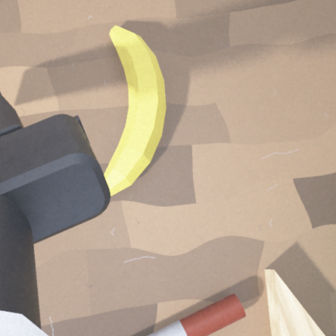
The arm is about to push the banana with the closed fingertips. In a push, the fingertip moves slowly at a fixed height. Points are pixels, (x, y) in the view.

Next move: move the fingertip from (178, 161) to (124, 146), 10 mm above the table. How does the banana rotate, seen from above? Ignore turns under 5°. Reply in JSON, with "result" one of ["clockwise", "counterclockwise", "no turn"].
{"result": "clockwise"}
